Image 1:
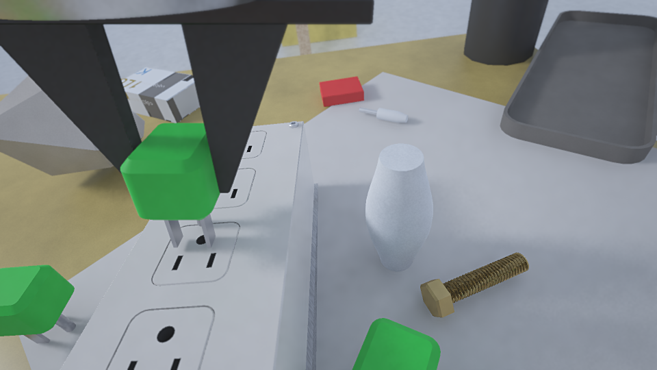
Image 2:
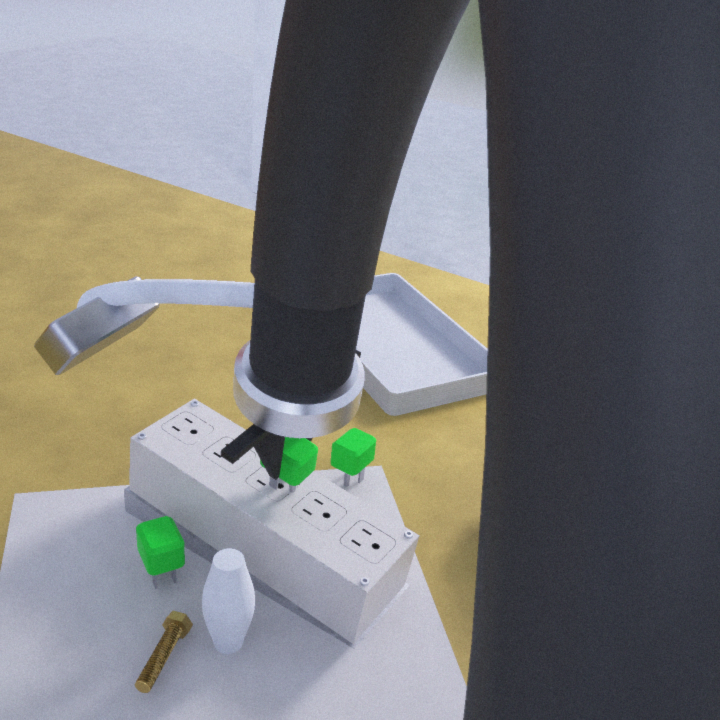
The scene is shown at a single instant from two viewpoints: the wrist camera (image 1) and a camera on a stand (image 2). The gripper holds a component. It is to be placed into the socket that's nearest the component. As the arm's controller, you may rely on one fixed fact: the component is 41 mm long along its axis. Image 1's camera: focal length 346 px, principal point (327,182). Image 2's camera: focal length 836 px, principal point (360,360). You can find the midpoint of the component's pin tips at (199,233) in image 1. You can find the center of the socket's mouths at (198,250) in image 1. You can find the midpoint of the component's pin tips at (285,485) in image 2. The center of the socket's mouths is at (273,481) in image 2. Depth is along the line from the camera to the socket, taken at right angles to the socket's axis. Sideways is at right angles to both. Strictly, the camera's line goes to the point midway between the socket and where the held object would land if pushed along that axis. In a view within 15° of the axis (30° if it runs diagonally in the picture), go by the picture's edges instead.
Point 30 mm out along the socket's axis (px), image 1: (168,188)
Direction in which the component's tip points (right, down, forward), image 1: [0.00, 0.82, 0.57]
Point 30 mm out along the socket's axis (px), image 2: (278,448)
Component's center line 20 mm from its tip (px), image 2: (287,465)
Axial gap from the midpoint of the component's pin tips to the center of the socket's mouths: 1 mm
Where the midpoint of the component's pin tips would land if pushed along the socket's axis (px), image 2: (285,486)
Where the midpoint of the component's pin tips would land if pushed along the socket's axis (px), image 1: (200,234)

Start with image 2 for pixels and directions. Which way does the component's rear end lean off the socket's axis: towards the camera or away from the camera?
Towards

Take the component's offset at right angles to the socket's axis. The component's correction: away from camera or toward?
Away from the camera.

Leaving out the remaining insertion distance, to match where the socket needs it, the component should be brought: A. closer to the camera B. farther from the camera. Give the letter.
B
